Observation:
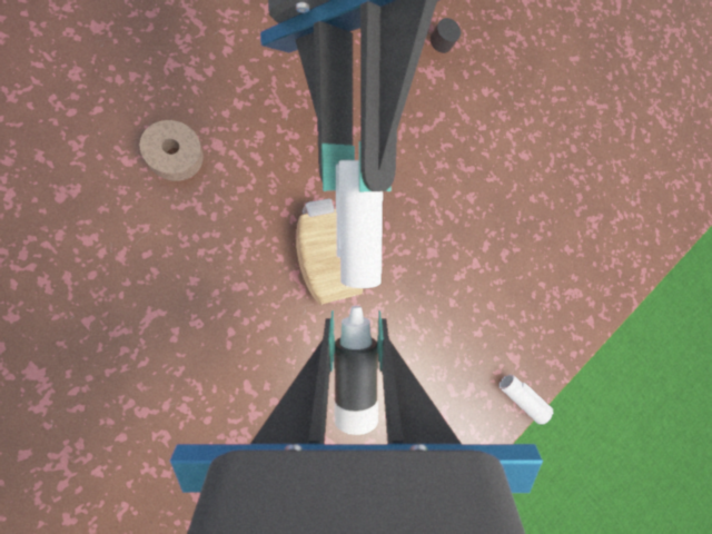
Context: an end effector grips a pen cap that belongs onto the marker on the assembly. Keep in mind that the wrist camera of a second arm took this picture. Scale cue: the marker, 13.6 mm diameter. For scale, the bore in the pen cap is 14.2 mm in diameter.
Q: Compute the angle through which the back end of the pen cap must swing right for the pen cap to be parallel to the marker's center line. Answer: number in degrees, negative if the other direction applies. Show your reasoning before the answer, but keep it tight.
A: Leading end at (360, 282)
30 mm back along its center line: (360, 211)
If it were straight, that would be at (360, 211)
The difference has a component of 0.0 px left
At about 2.46 px/mm, that's 0.0 / 2.46 = 0.0 mm
Its back end leans asin(0.0 / 30) = 0° that way
Answer: 0
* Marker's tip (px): (355, 307)
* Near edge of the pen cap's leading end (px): (360, 288)
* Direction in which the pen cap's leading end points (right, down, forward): [0.00, 0.97, 0.23]
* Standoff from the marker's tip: 10.1 mm
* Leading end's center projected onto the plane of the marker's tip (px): (360, 305)
